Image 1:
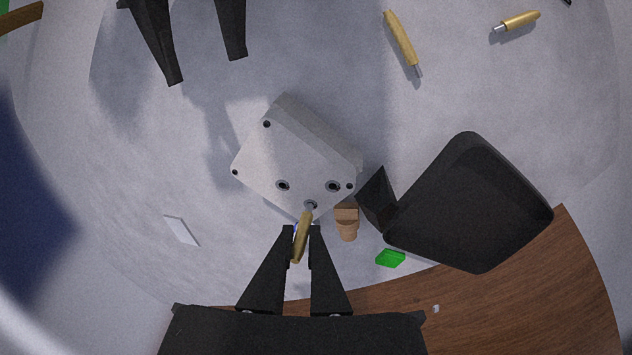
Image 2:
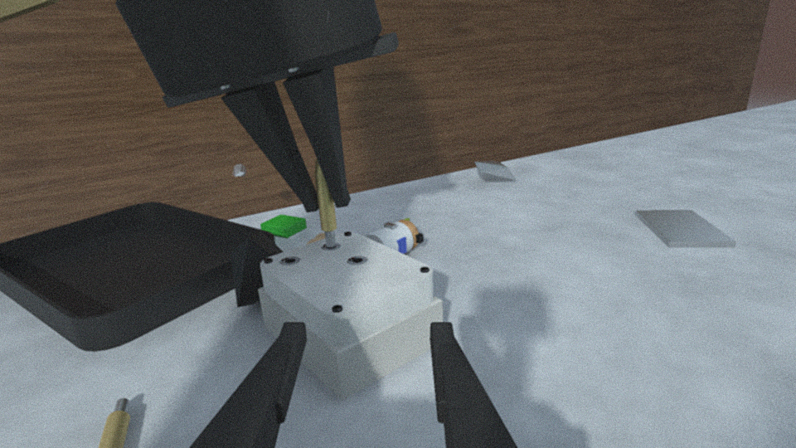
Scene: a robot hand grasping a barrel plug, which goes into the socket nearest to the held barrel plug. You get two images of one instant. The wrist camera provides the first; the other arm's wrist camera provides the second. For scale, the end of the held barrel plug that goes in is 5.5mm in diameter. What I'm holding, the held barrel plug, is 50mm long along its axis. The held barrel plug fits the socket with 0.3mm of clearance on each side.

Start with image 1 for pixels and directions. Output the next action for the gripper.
It's lined up and straight, so push it straight in.
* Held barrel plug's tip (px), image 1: (310, 204)
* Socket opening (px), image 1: (310, 204)
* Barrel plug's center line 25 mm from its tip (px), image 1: (303, 230)
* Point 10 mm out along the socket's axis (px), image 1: (307, 214)
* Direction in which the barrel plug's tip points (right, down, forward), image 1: [0.17, -0.61, 0.77]
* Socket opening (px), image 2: (331, 246)
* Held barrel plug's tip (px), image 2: (331, 246)
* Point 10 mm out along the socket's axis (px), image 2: (329, 230)
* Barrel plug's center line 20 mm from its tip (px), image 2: (327, 213)
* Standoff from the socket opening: 0.2 mm
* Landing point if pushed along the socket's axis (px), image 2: (331, 246)
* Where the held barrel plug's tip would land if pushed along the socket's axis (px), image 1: (310, 204)
